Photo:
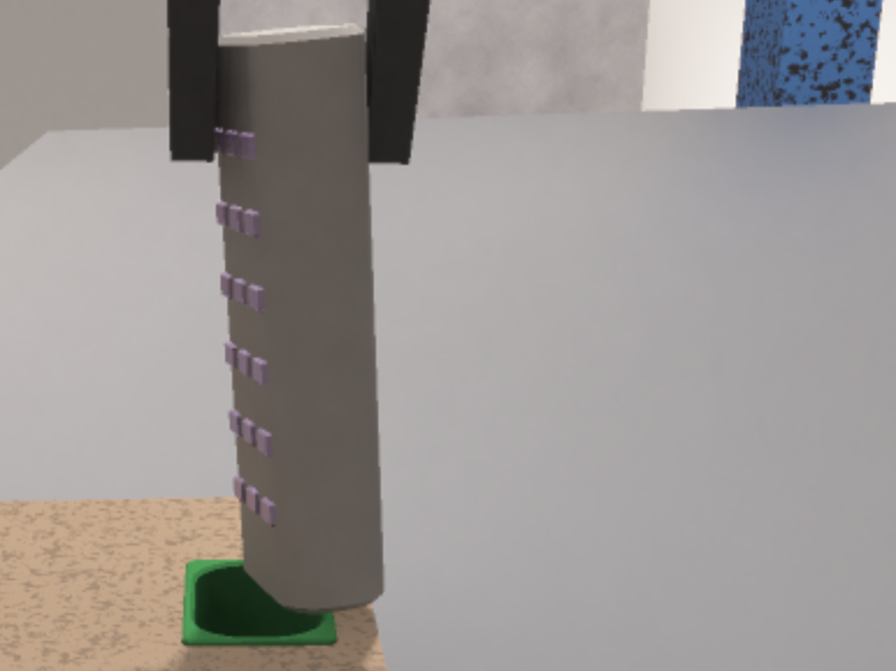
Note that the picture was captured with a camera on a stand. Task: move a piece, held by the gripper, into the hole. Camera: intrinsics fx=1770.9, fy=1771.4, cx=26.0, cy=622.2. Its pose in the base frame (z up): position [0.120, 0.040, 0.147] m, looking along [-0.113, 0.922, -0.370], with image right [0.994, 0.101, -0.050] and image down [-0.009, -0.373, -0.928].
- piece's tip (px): (312, 585)
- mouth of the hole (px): (257, 596)
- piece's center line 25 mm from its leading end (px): (305, 447)
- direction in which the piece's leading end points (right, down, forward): [0.10, 0.94, 0.32]
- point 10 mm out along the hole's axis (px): (256, 543)
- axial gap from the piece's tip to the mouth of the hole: 2.1 mm
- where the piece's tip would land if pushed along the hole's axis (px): (312, 596)
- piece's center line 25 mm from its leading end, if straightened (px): (313, 448)

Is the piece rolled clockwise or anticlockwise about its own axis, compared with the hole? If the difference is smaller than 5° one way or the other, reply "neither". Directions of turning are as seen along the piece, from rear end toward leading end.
anticlockwise

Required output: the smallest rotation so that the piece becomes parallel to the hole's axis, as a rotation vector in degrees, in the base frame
[2, 3, 0]

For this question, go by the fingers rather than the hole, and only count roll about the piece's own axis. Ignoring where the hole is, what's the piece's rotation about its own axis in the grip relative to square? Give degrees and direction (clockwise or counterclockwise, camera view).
16° counterclockwise

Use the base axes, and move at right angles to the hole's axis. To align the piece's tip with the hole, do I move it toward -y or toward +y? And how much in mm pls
0.1 mm -y

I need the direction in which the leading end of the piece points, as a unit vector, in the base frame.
[0.05, -0.04, -1.00]

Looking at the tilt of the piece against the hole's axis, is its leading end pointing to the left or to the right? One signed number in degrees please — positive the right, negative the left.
3

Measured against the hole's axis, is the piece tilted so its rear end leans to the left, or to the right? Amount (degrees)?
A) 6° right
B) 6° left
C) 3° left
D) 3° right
C

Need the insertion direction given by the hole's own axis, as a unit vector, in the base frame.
[0.00, 0.00, -1.00]

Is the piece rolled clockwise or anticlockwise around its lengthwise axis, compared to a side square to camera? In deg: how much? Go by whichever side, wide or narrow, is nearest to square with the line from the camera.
18° anticlockwise

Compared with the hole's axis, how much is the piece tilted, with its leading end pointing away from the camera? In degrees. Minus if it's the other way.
-2

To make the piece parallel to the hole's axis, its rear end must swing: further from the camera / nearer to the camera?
nearer
